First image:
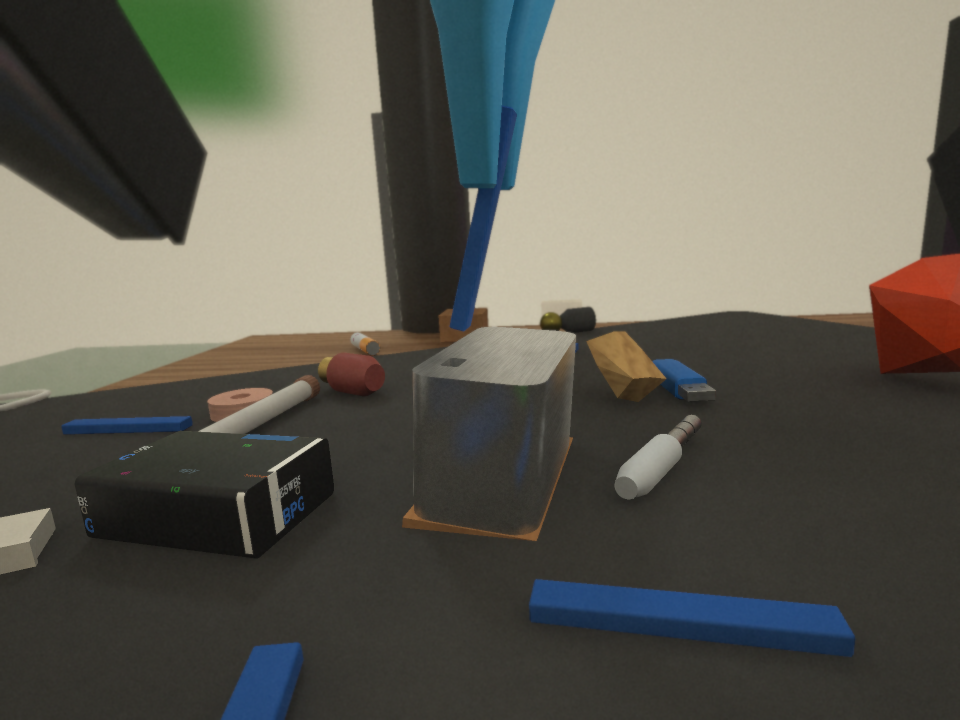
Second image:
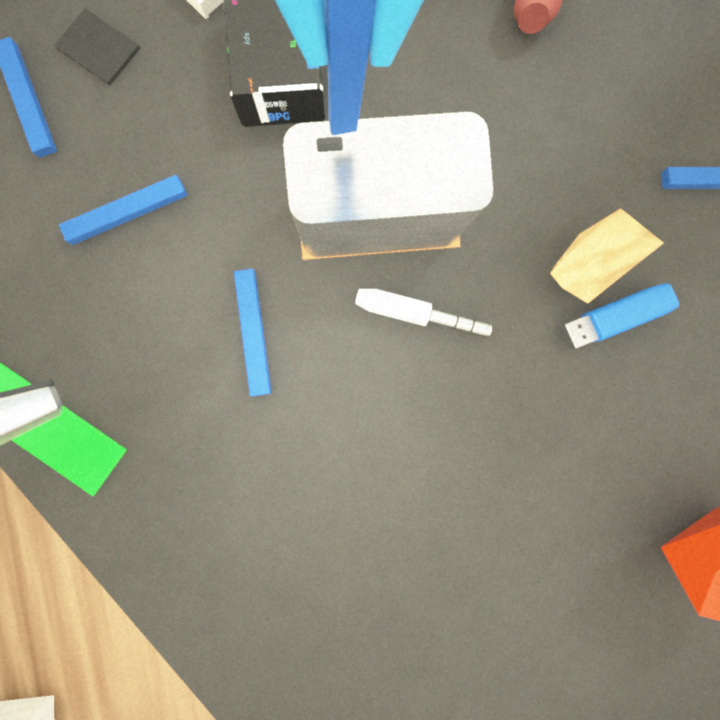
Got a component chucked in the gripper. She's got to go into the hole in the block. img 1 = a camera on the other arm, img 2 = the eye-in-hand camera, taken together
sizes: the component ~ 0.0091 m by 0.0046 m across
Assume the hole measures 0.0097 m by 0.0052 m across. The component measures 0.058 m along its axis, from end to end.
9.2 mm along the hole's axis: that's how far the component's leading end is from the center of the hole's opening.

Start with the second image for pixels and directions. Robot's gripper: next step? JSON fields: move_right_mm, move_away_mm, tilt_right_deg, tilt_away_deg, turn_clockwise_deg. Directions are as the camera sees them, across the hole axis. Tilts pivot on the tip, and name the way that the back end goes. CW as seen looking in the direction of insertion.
{"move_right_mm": -4.8, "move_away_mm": -0.2, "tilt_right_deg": -1, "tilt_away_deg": 12, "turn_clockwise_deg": 6}
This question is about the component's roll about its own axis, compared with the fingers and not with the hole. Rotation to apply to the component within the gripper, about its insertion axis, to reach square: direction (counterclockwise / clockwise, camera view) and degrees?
clockwise, 10°
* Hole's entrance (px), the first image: (454, 362)
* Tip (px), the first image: (460, 327)
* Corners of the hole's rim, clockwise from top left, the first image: (439, 365), (450, 357), (468, 359), (457, 367)
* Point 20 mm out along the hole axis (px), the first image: (454, 290)
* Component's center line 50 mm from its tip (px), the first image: (500, 141)
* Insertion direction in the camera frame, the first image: [-0.02, 0.97, 0.26]
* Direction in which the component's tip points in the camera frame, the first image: [-0.21, 0.93, 0.30]
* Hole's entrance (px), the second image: (329, 144)
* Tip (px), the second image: (343, 126)
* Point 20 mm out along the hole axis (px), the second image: (327, 103)
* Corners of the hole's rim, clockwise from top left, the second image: (315, 137), (342, 136), (343, 150), (316, 152)
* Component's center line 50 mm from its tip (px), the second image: (350, 13)
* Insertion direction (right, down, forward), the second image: [-0.04, -0.01, 1.00]
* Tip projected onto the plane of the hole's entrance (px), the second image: (343, 143)
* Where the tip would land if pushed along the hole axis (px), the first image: (459, 358)
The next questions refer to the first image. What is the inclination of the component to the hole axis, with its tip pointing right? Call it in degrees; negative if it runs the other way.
-11
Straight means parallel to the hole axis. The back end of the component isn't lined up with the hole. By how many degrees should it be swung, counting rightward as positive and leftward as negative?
-11°
